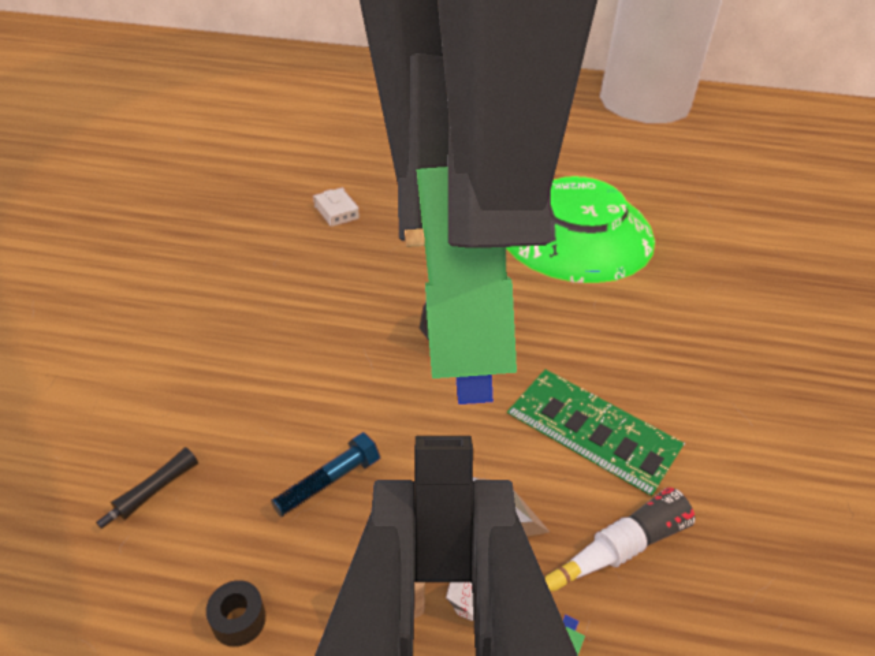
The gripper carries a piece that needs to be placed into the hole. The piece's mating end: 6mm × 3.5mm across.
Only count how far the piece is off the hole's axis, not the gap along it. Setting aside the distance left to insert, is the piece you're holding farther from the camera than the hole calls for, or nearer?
Farther
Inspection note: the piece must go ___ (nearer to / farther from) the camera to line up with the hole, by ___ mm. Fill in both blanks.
Nearer to, 2 mm
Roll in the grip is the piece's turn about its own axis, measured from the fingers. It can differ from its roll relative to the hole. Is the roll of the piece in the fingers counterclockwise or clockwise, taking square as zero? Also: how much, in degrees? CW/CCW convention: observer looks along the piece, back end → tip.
Clockwise, 28°
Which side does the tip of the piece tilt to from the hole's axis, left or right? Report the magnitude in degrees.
Right, 4°
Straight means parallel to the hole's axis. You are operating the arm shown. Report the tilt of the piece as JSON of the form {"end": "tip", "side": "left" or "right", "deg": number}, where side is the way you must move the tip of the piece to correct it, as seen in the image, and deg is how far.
{"end": "tip", "side": "left", "deg": 4}
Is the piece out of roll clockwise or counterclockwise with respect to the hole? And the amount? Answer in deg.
Counterclockwise, 1°
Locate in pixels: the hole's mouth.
(443, 442)
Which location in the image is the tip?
(475, 400)
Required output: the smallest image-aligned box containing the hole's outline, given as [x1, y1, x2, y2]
[424, 438, 462, 446]
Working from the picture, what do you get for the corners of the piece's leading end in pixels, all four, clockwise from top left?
(457, 399), (491, 396), (493, 402), (458, 404)
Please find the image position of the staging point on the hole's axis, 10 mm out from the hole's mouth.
(443, 385)
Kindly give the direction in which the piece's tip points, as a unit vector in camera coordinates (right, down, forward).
[0.07, 0.98, 0.18]
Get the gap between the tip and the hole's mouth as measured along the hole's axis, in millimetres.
7 mm
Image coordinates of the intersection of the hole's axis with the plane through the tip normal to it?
(443, 404)
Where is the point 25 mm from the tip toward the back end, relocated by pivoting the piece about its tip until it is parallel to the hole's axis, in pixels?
(476, 254)
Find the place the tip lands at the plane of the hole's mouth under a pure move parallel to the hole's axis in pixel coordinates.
(474, 438)
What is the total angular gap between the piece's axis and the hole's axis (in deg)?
4°
